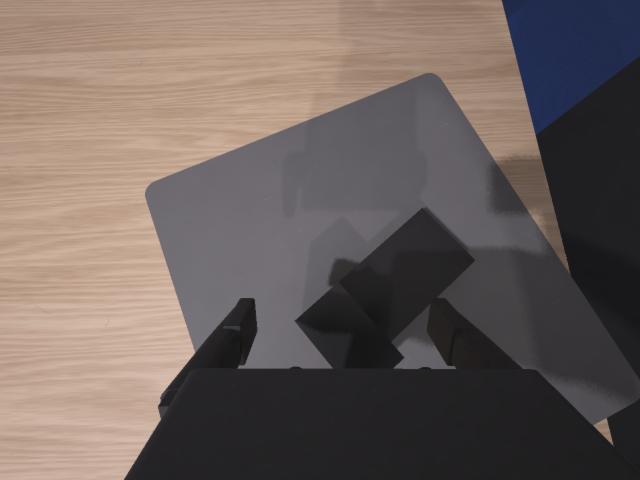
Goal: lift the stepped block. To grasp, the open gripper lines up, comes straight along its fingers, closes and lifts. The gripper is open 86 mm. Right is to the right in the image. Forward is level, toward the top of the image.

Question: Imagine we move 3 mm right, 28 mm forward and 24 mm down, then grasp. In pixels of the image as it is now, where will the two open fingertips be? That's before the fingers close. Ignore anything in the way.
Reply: [273, 265] and [413, 265]

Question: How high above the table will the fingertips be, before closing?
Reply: 53 mm

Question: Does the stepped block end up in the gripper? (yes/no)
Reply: no

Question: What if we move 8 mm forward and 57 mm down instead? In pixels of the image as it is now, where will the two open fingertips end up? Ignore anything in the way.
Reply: [276, 298] and [395, 298]

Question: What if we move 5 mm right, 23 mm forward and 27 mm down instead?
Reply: [276, 273] and [415, 273]

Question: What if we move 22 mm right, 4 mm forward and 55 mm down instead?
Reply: [306, 305] and [427, 305]

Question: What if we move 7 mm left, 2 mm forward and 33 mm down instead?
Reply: [258, 307] and [395, 307]

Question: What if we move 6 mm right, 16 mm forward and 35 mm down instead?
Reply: [280, 285] and [413, 285]

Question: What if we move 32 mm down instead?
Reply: [269, 311] and [407, 311]

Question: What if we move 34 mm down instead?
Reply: [269, 311] and [406, 311]
